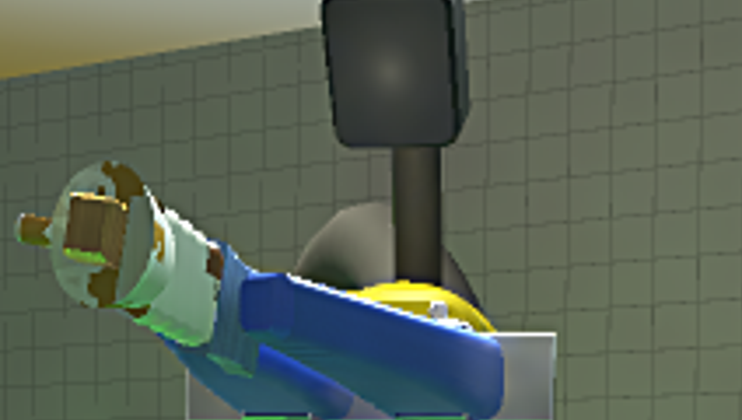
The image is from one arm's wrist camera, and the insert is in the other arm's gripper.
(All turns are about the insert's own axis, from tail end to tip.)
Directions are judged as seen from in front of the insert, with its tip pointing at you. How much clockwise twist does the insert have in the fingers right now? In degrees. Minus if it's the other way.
10

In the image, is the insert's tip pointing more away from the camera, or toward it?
Toward
